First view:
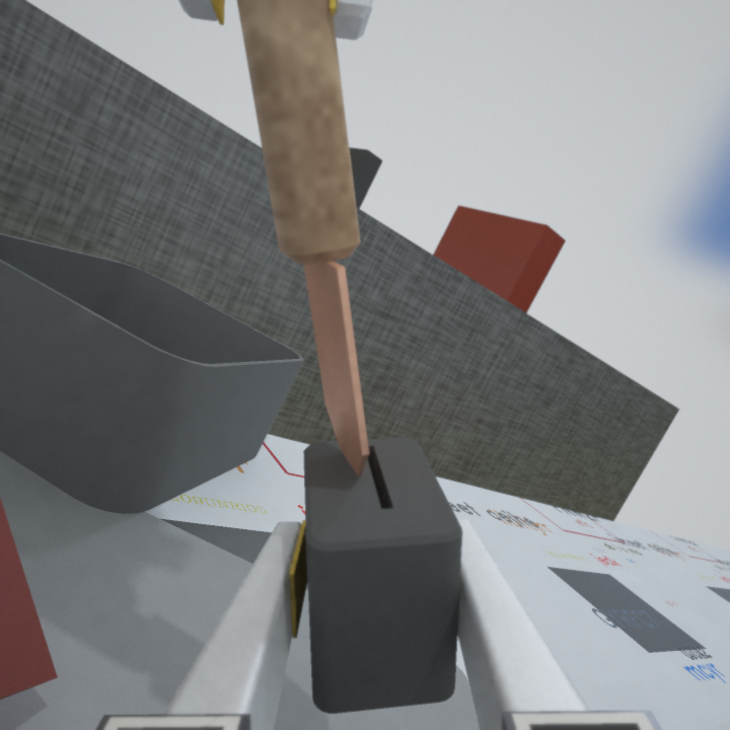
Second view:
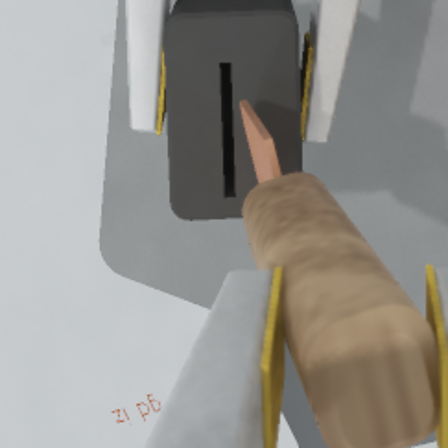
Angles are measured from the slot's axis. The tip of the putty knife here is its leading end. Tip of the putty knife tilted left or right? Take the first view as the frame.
Right
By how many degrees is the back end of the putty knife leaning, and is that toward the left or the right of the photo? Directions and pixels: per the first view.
6.4°, toward the left.
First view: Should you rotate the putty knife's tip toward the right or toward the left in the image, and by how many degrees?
Toward the left, 6.4°
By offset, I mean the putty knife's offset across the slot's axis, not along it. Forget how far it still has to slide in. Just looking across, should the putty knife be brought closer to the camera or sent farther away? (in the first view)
closer
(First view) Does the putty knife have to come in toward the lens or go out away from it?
in
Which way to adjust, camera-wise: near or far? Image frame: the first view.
Near.
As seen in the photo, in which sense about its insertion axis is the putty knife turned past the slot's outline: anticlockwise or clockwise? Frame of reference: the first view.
anticlockwise
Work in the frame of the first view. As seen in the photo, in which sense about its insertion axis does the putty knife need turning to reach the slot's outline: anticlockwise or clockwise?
clockwise
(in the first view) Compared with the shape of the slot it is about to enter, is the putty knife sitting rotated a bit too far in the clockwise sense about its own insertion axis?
No
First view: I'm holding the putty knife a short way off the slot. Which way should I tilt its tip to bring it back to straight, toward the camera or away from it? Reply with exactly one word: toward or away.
toward
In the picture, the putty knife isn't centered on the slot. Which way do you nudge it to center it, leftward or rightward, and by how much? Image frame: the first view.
Rightward, 5.4 mm
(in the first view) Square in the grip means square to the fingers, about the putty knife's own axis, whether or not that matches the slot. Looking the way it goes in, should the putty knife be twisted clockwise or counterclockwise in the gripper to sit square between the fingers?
It should be twisted clockwise in the gripper.
